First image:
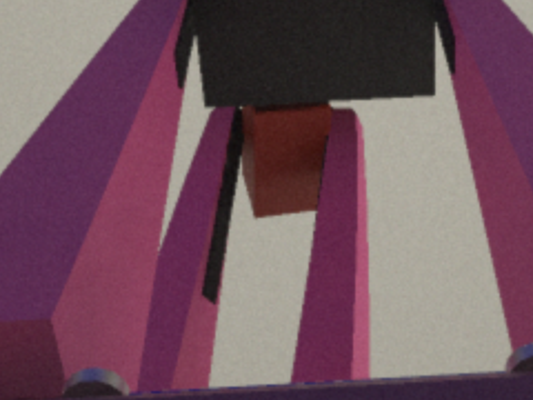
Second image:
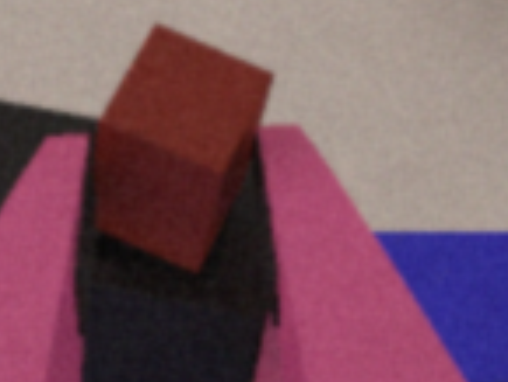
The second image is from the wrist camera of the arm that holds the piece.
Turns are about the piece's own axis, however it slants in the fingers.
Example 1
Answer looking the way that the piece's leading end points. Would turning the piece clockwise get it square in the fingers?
No
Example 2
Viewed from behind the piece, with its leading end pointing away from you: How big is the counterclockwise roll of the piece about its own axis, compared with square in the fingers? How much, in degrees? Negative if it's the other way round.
-26
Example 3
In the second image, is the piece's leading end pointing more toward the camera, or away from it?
Away
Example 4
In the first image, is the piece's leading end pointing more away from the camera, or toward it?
Toward
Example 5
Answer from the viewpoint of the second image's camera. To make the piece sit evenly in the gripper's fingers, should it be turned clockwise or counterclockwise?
Counterclockwise
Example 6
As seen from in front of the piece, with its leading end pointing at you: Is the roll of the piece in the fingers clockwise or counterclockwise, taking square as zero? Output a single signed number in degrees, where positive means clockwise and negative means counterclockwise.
-26
